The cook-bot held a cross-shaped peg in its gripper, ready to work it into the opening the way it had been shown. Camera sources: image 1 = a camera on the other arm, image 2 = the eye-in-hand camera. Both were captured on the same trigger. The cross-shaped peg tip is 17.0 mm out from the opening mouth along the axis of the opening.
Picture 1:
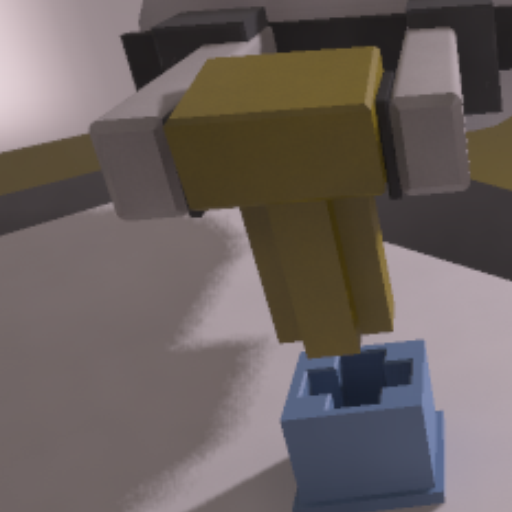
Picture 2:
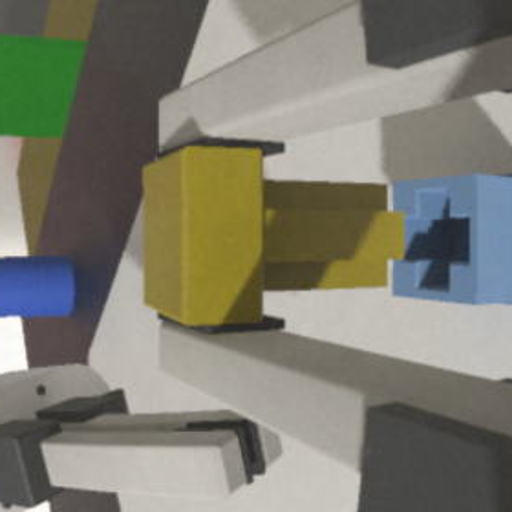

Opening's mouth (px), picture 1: (357, 377)
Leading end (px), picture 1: (338, 323)
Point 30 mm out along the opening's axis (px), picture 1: (334, 264)
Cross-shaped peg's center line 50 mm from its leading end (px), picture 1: (288, 113)
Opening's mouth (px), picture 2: (432, 239)
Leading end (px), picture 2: (375, 235)
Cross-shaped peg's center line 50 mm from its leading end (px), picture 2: (189, 235)
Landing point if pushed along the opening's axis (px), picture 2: (421, 235)
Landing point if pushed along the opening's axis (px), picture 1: (351, 386)

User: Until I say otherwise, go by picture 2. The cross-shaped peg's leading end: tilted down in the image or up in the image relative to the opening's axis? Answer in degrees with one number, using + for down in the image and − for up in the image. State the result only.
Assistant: -0.1

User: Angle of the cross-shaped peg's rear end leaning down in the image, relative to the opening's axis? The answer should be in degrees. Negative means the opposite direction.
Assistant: 0.1

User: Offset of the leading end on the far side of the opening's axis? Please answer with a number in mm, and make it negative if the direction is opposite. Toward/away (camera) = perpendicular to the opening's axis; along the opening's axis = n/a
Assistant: 4.1

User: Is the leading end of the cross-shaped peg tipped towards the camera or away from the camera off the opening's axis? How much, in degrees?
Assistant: Towards, 7.2 degrees

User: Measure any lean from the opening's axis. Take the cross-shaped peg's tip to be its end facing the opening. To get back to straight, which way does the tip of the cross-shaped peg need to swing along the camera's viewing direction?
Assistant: Away from the camera

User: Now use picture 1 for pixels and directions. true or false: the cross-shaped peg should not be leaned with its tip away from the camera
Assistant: true

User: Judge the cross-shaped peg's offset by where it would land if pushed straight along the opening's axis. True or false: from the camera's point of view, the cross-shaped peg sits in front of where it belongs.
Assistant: True

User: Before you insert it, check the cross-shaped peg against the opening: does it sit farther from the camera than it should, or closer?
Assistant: Closer
